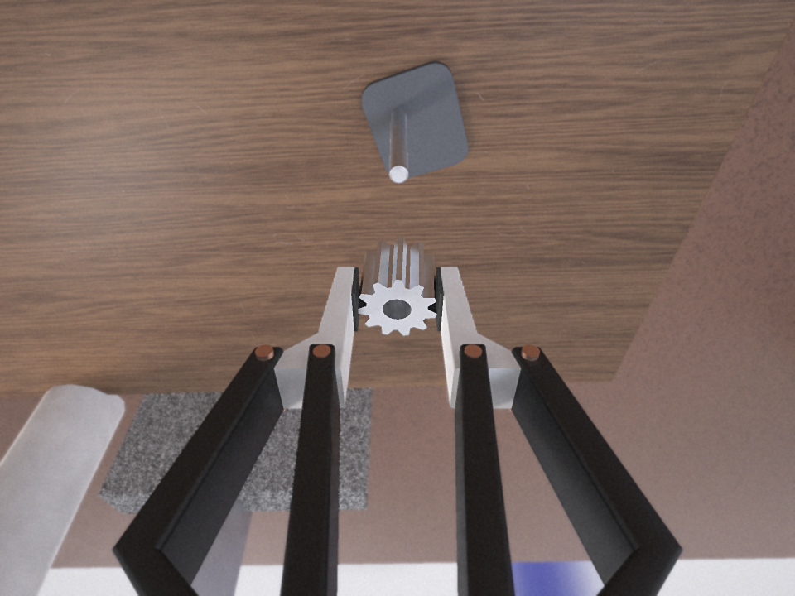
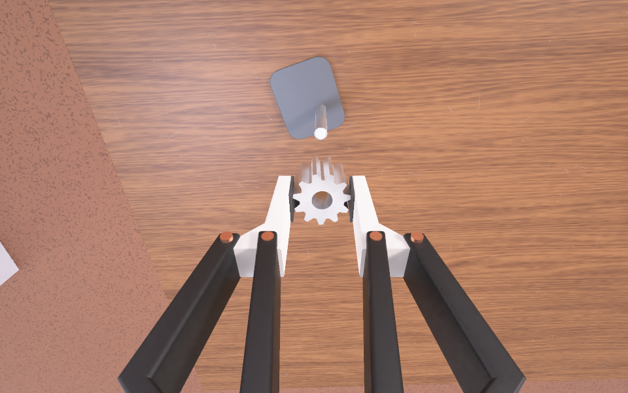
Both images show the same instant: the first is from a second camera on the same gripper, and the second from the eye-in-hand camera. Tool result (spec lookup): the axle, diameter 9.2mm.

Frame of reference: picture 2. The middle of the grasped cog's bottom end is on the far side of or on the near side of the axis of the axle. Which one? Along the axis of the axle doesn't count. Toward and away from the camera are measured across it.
far side
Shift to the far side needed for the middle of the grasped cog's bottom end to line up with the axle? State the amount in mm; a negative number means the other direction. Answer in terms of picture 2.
-1.5
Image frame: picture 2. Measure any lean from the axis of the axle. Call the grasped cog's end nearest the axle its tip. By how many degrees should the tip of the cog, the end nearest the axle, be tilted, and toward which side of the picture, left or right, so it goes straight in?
2° to the right
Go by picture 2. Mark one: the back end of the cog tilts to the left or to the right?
right
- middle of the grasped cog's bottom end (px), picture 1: x=399, y=266
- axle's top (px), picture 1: x=398, y=175
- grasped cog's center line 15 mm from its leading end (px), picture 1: x=397, y=294
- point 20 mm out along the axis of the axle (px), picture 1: x=398, y=198
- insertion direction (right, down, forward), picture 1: [0.00, -0.71, 0.71]
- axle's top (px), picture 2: x=320, y=134
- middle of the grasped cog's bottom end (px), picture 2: x=320, y=179
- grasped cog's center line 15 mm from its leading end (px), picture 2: x=321, y=192
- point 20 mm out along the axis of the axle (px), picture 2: x=320, y=144
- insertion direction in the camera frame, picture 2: [0.00, -0.49, 0.87]
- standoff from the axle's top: 68.4 mm
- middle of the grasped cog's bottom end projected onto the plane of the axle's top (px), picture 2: x=320, y=136
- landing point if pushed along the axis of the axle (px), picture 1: x=398, y=173
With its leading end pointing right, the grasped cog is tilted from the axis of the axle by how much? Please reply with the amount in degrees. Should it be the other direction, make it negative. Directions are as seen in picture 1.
2
